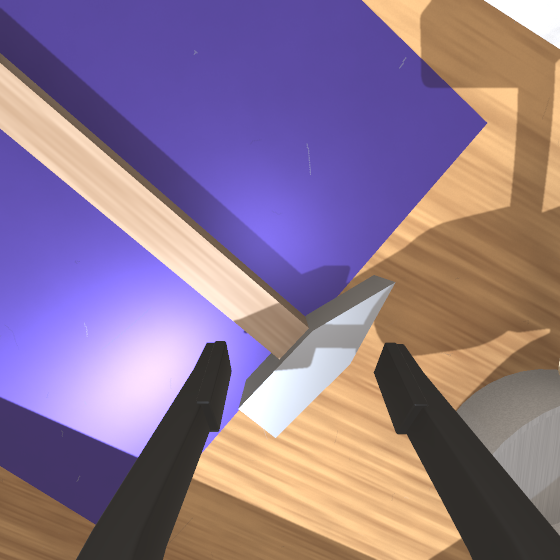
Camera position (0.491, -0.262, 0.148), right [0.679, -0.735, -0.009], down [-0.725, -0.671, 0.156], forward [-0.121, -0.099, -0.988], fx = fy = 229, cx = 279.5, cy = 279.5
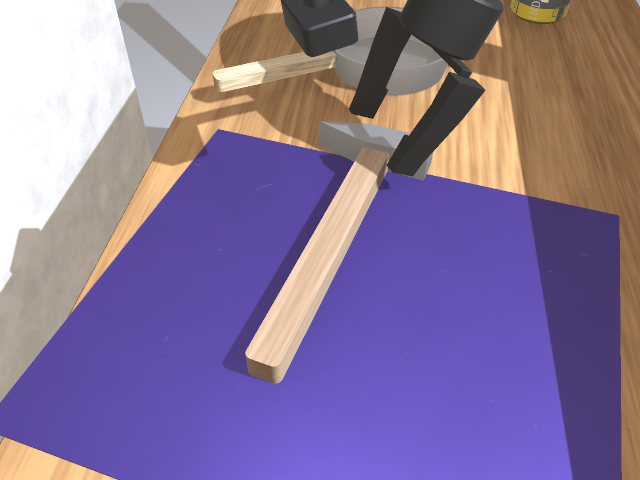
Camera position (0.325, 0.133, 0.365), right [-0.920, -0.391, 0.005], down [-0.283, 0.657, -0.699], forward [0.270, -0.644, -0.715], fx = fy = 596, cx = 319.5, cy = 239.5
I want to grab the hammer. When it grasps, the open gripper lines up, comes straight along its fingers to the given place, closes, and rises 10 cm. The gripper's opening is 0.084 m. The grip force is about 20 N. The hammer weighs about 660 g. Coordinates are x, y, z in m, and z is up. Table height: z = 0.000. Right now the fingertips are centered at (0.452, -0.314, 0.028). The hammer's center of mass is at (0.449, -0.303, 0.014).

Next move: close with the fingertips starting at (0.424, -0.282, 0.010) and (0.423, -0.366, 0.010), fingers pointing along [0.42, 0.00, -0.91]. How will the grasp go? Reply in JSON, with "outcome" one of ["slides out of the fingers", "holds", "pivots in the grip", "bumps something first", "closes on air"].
{"outcome": "holds"}
